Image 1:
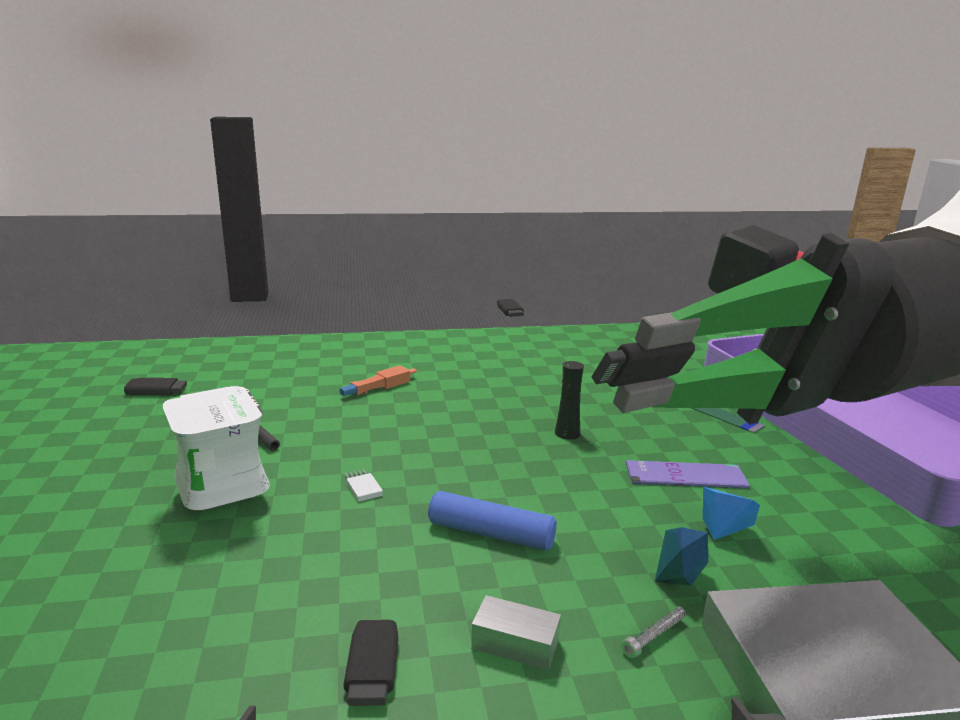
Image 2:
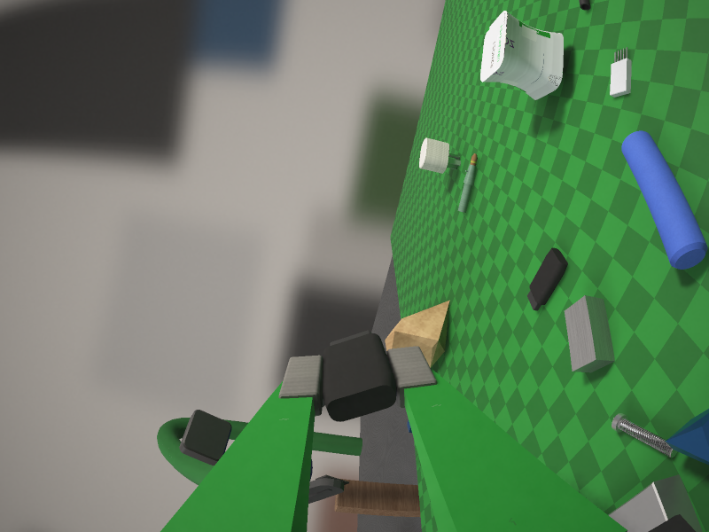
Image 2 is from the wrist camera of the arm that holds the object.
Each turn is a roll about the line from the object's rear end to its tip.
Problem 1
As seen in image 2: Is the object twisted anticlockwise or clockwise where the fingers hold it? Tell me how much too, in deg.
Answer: 13.2° anticlockwise

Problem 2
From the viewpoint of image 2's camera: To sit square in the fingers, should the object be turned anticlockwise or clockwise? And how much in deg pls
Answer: 13.2° clockwise

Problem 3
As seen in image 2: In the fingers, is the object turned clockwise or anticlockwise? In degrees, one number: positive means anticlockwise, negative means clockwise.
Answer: 13.2
